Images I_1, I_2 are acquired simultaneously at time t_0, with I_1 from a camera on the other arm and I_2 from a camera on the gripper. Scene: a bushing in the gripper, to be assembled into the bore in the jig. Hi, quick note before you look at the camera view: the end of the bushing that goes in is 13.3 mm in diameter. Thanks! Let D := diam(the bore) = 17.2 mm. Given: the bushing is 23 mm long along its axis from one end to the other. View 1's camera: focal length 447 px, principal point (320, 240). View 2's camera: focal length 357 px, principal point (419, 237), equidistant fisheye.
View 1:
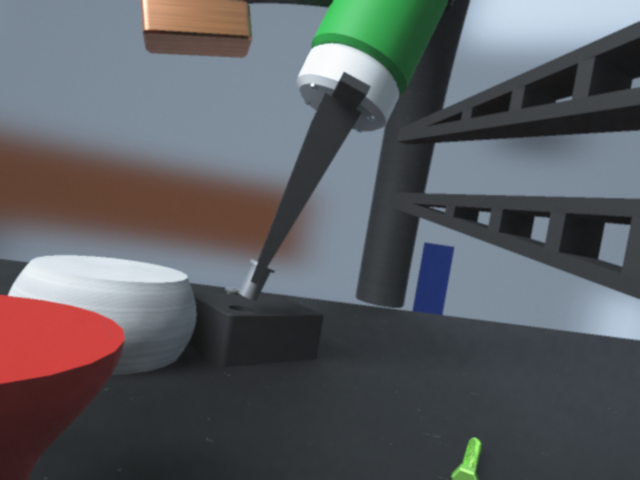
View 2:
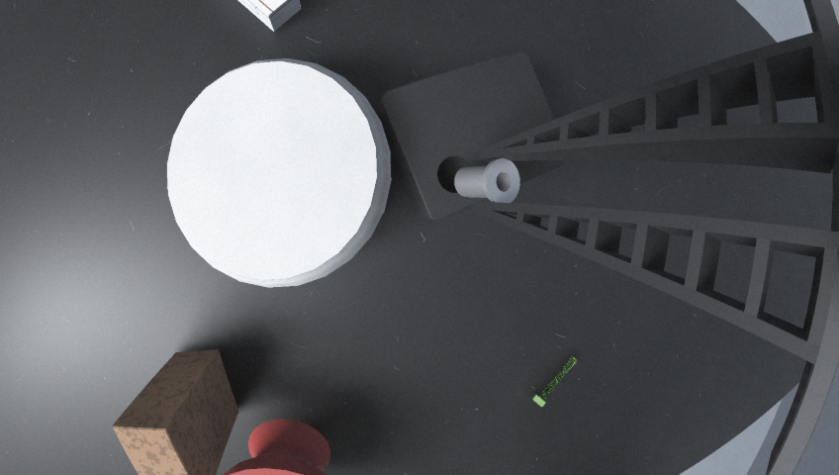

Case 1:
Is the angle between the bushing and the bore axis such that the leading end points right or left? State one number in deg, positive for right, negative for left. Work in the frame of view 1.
-17
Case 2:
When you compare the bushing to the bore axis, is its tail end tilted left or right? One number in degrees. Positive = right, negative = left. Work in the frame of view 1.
17
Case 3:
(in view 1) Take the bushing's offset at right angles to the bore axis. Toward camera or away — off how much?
3 mm toward the camera.
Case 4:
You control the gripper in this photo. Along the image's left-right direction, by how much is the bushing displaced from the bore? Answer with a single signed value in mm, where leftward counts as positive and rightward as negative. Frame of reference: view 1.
-3 mm
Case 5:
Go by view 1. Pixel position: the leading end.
(247, 296)
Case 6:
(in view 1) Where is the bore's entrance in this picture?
(241, 308)
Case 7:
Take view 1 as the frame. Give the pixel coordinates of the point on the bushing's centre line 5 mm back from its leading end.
(251, 289)
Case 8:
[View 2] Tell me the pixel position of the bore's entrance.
(455, 174)
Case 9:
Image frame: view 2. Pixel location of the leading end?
(466, 181)
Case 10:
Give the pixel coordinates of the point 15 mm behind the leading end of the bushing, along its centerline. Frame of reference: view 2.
(489, 181)
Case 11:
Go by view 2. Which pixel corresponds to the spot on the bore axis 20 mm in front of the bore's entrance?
(471, 172)
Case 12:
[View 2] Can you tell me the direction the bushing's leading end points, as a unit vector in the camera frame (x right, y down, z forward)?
[-0.50, -0.12, 0.86]
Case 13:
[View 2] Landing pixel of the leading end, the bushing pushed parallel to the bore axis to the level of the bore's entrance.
(460, 182)
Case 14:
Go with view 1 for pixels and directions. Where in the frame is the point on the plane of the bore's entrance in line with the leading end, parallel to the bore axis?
(245, 310)
